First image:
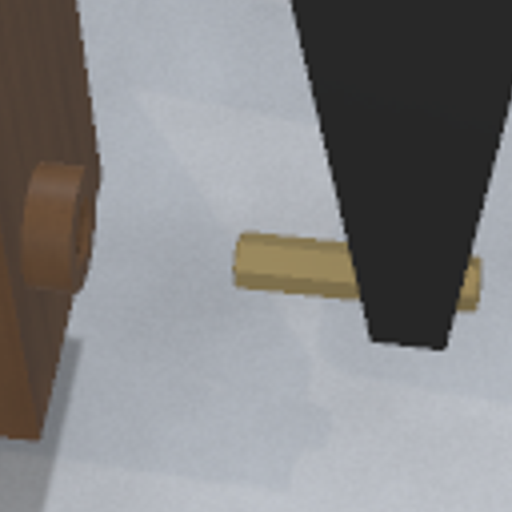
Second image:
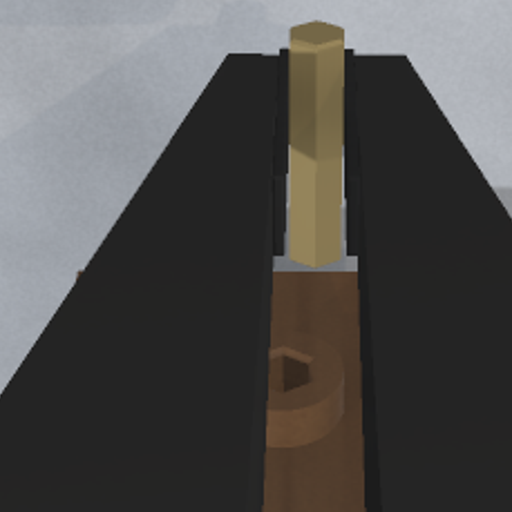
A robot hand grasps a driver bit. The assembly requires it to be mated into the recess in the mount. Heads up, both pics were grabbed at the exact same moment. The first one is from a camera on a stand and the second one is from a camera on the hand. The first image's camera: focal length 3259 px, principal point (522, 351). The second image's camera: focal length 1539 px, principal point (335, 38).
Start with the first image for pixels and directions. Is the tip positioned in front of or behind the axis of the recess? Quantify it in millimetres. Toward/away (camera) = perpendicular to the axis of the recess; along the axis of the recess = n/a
In front, 4.8 mm
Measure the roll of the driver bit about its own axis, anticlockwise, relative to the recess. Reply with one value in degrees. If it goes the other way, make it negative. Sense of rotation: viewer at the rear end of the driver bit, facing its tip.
0
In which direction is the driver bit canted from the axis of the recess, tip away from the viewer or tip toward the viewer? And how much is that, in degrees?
0 deg
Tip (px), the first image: (236, 259)
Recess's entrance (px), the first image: (83, 230)
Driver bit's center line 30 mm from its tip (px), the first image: (473, 284)
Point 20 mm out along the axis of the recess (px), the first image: (238, 245)
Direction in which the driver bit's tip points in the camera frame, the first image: [-0.99, -0.11, 0.05]
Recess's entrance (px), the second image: (282, 369)
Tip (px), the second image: (314, 253)
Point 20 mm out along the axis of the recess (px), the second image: (281, 244)
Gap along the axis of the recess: 20.7 mm
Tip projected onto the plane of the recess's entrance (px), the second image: (314, 383)
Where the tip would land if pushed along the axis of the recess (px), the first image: (74, 242)
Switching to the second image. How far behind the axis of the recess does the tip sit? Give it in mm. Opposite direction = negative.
-2.9
